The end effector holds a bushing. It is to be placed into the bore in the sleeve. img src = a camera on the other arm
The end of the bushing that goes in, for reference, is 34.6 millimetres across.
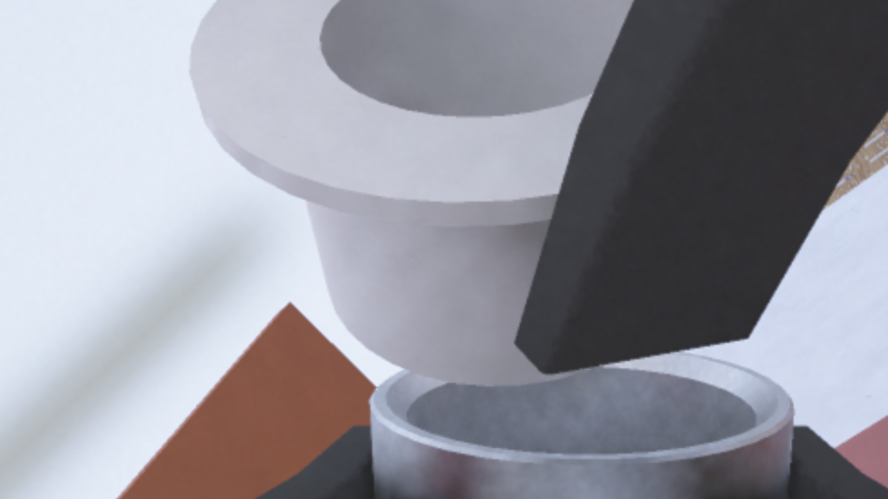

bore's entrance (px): (582, 390)
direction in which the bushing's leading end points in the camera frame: [0.01, 0.66, 0.75]
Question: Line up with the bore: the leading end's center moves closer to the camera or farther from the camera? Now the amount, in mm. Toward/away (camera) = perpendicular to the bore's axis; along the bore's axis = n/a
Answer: 2.1 mm farther
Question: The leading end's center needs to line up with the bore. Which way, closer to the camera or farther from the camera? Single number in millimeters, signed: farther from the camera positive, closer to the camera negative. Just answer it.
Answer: 2.1
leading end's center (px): (507, 256)
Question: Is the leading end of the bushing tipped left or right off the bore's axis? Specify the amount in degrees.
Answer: 2.3° right
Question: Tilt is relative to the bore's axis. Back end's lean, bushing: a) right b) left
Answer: b
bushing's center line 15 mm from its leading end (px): (496, 120)
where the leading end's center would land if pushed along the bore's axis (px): (508, 396)
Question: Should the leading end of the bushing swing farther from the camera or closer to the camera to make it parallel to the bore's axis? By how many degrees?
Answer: 30.7° closer
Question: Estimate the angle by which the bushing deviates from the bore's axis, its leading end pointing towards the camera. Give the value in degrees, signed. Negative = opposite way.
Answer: -30.7
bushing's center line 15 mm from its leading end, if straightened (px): (505, 94)
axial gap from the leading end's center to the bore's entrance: 14.0 mm
